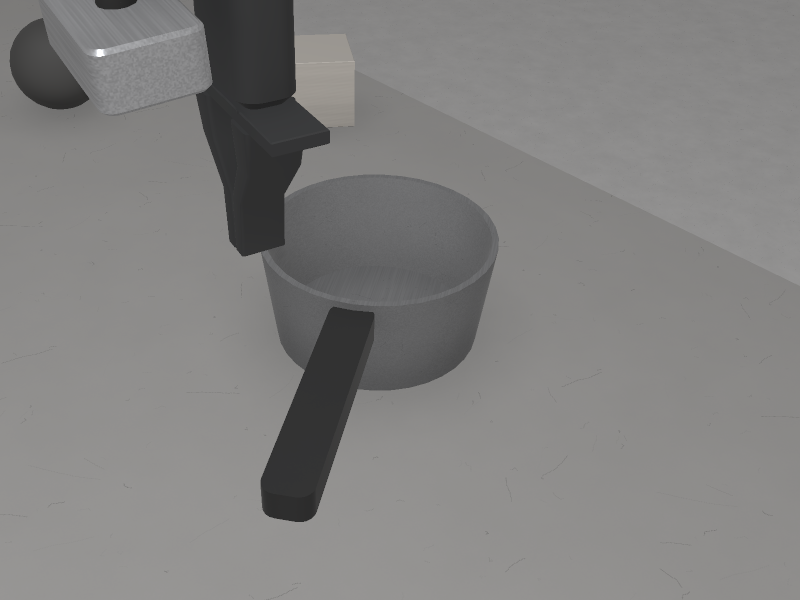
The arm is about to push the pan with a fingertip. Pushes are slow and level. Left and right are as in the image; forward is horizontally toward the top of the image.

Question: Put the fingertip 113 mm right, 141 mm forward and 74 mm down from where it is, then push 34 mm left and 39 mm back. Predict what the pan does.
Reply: It slides along with almost no turn.
